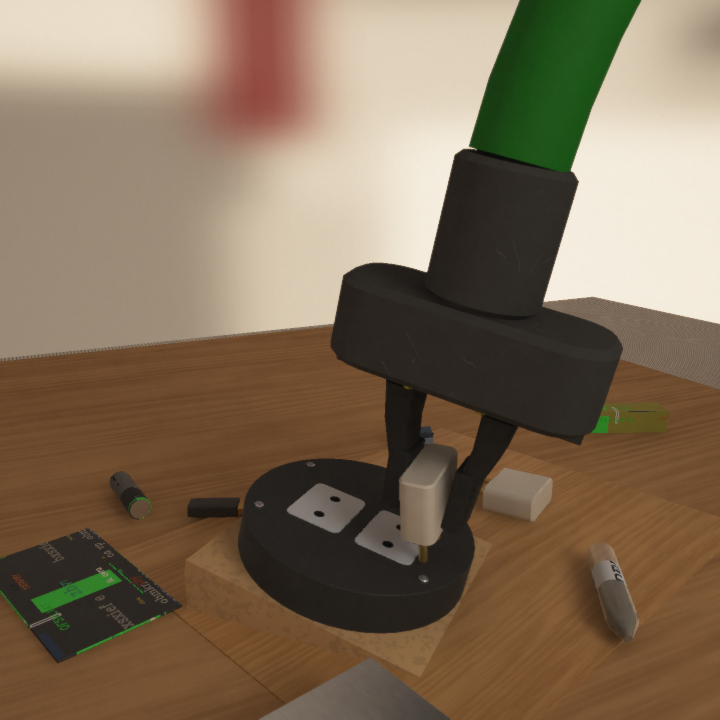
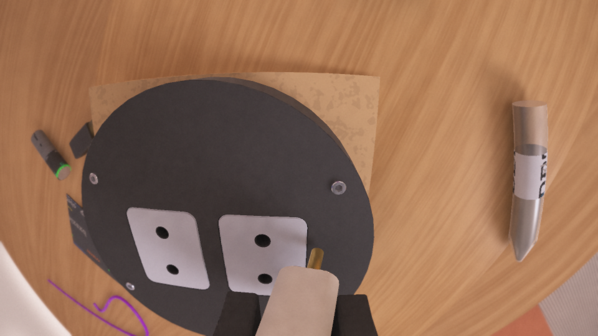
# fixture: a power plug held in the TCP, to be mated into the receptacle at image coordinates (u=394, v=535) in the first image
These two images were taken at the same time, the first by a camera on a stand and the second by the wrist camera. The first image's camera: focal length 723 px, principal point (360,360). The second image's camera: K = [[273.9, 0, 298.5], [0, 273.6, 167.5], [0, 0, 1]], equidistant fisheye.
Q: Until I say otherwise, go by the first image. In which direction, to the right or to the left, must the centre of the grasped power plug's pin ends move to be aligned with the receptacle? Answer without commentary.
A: Left
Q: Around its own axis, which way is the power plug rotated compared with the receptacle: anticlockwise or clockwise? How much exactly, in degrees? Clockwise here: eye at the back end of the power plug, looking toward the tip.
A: 0°
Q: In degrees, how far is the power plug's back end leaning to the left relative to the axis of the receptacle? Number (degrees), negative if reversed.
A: 13
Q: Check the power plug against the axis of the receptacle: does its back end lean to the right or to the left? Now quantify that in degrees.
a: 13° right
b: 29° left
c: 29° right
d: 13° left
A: d
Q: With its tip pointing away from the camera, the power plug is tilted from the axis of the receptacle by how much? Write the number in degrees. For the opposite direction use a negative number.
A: 5
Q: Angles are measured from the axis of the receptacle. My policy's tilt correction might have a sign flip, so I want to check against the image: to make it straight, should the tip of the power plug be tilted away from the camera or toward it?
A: The tip should be tilted toward the camera.
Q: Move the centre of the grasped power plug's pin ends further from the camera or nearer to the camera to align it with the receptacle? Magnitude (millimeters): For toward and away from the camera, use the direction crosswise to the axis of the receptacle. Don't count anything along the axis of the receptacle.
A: 5.8 mm further
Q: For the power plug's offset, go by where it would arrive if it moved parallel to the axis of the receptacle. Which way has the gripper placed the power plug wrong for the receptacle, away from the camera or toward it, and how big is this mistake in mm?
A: Toward the camera, 5.8 mm.
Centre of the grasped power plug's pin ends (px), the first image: (429,549)
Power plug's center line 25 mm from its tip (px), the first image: (429,507)
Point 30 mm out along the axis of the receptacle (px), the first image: (407,485)
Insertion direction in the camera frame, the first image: [-0.20, 0.92, 0.34]
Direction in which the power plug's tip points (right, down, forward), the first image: [0.04, 0.92, 0.38]
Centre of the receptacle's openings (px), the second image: (263,261)
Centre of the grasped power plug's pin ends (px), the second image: (316,268)
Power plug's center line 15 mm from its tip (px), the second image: (308,300)
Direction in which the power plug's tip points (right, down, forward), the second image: [0.22, -0.46, 0.86]
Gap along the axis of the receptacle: 1.8 mm
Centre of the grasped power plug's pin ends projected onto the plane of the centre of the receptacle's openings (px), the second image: (316,265)
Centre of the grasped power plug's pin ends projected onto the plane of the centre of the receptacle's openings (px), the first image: (428,552)
